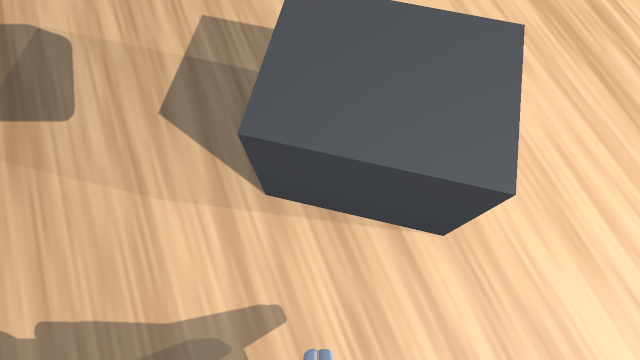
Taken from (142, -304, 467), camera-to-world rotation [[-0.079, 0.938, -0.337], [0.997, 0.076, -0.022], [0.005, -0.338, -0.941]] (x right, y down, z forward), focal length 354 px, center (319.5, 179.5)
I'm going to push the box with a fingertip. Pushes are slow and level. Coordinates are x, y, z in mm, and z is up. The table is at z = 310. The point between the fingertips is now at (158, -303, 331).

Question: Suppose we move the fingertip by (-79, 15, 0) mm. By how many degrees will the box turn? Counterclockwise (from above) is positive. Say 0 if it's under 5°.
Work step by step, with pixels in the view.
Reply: The push goes from (318, 354) to (368, 149).
In the view, it goes mostly up.
The center of mass is at (375, 122). Projected to the push's height, it's at (372, 134).
The push's line passes through the center of mass.
Pushing up, through the center of mass, slides it with almost no turn.
Answer: 0

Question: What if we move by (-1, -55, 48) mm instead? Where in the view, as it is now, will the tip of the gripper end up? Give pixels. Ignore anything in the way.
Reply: (70, 352)

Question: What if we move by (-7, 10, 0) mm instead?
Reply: (347, 333)
